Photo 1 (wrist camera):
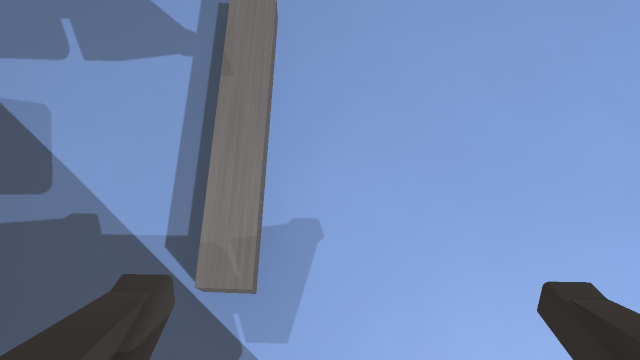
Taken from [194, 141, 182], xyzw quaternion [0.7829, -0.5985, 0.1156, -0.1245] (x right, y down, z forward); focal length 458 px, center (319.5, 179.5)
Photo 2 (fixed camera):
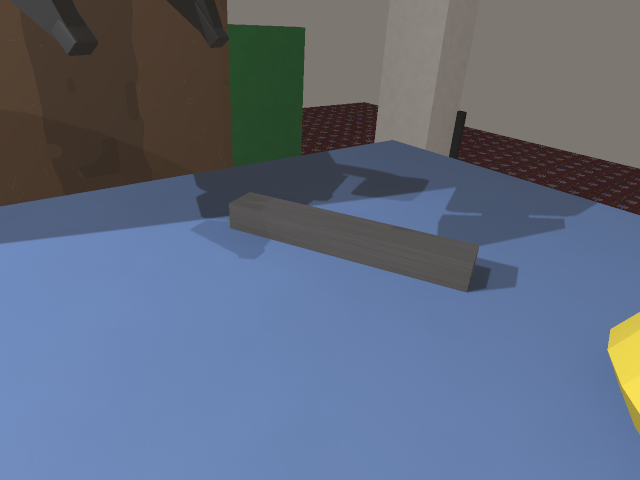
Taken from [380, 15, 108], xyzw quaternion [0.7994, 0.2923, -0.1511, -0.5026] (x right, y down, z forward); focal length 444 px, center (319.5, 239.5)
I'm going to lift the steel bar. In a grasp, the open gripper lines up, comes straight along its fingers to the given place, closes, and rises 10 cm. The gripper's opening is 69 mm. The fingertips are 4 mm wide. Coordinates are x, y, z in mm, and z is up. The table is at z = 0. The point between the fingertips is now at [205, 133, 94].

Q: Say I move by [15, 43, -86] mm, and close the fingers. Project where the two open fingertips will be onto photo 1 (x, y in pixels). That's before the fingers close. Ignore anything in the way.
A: [142, 246] and [323, 250]

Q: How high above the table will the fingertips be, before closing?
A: 7 mm

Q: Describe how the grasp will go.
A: It's held firmly, and lifts cleanly.

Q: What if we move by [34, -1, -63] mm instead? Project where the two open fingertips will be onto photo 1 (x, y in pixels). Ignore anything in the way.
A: [263, 211] and [463, 215]

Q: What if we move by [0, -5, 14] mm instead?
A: [179, 290] and [612, 297]

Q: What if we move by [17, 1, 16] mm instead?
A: [179, 180] and [587, 189]

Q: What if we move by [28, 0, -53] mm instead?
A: [250, 221] and [467, 225]
